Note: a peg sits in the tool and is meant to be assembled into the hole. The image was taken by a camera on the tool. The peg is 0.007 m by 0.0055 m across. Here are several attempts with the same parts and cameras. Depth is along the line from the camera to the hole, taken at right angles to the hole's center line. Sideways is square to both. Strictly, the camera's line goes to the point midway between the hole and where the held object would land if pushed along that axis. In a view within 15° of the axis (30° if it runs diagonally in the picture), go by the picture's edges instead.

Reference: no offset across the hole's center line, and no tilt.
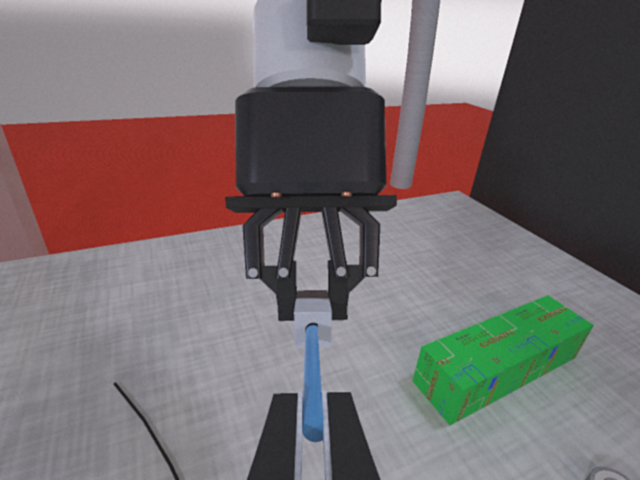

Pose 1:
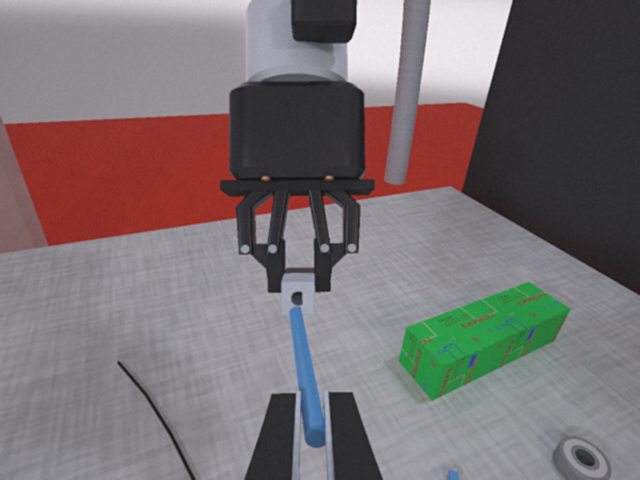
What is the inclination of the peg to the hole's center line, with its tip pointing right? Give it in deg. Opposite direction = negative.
-6
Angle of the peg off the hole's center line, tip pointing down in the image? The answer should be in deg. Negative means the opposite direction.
-9
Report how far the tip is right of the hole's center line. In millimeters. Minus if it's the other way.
0.2
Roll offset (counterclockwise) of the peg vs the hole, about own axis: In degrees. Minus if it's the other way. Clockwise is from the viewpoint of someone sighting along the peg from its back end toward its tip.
4
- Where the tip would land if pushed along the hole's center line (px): (298, 298)
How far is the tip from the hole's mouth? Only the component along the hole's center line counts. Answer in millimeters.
Unclear from nearly end-on: about 10 to 31 mm. A look from the side would settle it.

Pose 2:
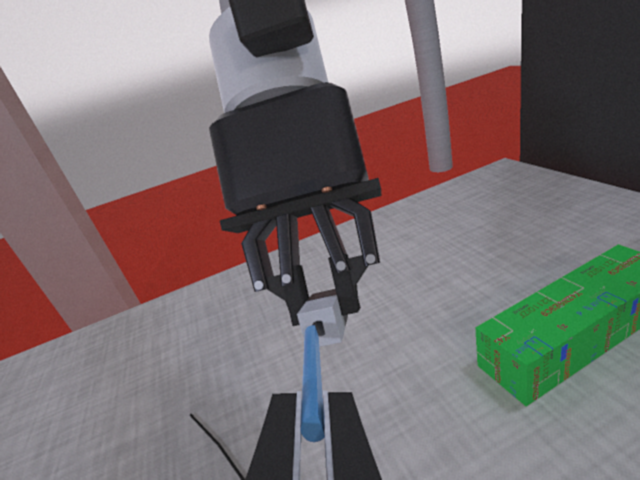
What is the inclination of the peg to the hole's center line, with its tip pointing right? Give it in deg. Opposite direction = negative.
-9
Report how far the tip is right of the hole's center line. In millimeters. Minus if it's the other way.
-1.8
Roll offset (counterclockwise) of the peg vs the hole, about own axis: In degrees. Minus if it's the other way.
4
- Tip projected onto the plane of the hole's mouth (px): (314, 329)
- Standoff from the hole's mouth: 4.7 mm

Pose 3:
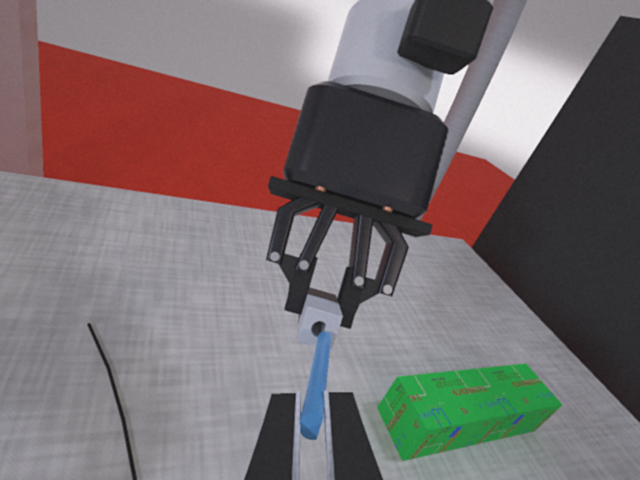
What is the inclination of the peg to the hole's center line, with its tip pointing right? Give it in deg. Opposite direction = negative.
5
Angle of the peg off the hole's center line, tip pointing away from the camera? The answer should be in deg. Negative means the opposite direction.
3
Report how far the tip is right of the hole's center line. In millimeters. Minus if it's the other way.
2.1
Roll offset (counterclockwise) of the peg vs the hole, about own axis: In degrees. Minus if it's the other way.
-1
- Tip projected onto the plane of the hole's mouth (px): (325, 336)
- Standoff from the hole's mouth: 3.3 mm

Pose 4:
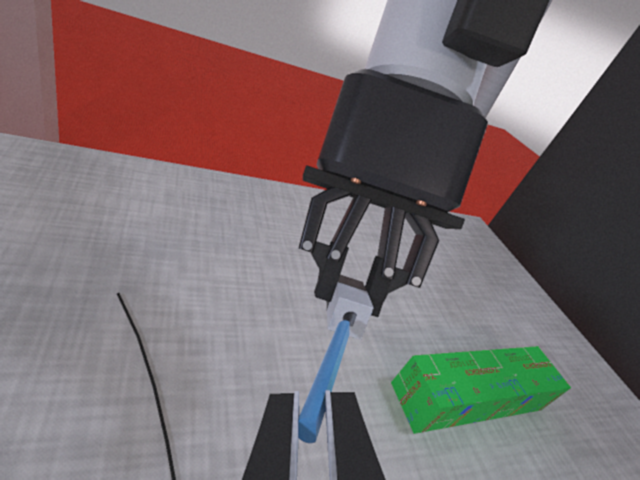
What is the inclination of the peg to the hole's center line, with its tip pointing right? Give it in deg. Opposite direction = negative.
11
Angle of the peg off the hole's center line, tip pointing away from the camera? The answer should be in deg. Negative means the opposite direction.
4
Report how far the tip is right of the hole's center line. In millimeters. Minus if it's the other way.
-3.2
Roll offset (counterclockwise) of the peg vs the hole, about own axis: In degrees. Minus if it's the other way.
19
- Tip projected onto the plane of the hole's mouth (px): (343, 318)
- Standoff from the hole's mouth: 11.0 mm

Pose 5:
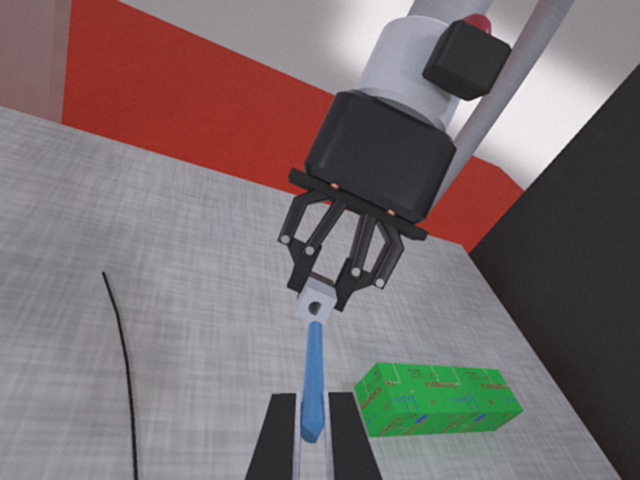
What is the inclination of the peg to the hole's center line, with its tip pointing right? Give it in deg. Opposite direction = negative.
0
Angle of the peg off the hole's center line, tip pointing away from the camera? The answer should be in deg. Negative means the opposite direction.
0
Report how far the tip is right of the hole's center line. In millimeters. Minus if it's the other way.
0.1
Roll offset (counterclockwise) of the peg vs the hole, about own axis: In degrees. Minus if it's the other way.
0
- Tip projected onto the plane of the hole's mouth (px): (315, 308)
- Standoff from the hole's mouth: 28.6 mm

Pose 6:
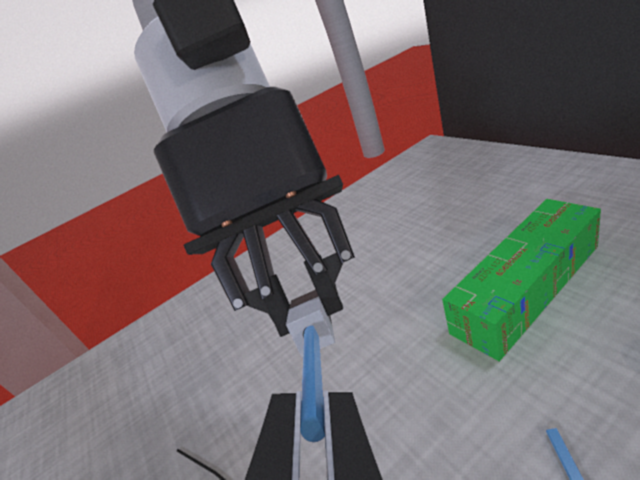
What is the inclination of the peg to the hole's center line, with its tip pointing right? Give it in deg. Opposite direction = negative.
0
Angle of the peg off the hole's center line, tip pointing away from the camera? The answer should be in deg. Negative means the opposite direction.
0
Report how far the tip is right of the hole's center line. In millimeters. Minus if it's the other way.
0.6
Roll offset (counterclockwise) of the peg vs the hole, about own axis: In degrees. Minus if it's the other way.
2
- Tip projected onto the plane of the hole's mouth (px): (312, 330)
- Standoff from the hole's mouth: 3.0 mm
